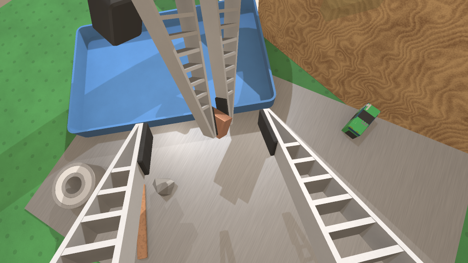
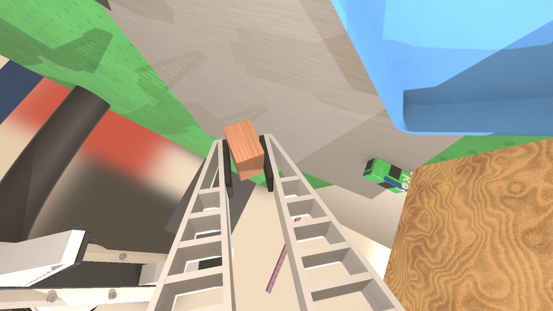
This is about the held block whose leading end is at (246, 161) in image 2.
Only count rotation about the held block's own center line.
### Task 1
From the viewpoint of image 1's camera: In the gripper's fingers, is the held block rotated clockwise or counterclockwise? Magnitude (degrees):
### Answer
Clockwise, 13°

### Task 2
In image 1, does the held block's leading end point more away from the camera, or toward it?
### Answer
Toward
